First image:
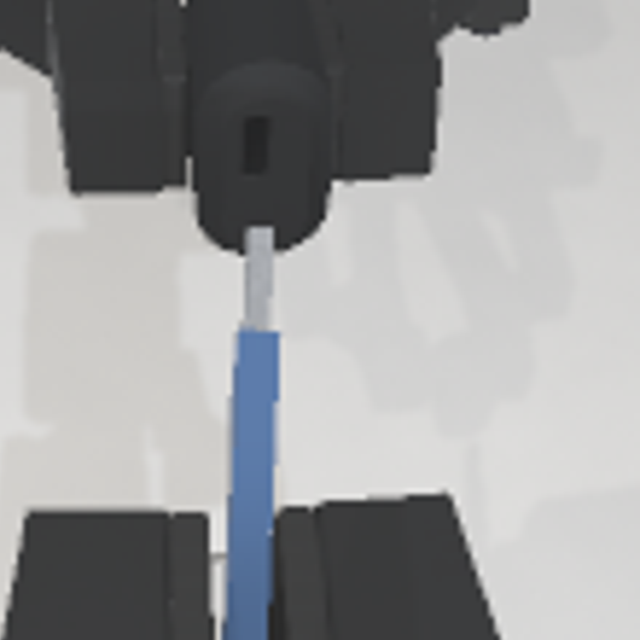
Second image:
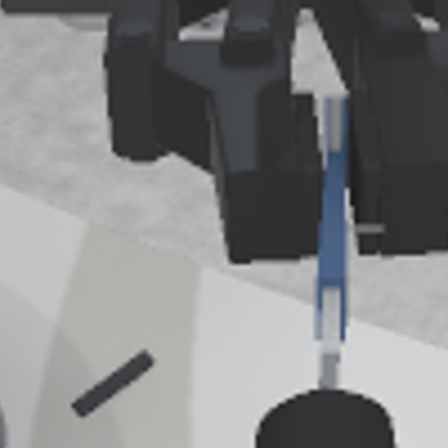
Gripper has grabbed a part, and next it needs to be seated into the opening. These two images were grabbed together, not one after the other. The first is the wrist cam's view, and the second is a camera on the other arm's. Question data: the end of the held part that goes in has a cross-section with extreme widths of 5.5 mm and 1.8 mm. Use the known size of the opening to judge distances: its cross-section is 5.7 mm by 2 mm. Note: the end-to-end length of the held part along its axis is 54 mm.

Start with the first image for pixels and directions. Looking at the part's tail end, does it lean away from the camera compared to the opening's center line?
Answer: yes
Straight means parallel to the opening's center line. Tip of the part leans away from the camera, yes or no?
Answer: No
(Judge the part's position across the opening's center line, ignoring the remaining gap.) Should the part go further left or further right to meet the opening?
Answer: right
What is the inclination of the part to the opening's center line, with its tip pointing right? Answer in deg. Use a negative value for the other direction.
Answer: 6.8
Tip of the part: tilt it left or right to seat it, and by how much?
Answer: Left by 6.8°
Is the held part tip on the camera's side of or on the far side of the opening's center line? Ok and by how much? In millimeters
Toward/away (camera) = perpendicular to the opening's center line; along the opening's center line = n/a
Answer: 3.0 mm to the far side
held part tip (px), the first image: (258, 247)
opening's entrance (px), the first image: (256, 147)
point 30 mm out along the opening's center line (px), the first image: (295, 431)
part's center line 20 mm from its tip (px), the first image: (251, 473)
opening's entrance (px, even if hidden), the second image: (332, 423)
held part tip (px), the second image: (329, 375)
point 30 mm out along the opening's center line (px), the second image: (311, 204)
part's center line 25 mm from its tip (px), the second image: (333, 236)
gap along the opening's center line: 8.5 mm
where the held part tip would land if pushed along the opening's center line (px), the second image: (335, 446)
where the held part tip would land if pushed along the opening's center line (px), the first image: (249, 177)
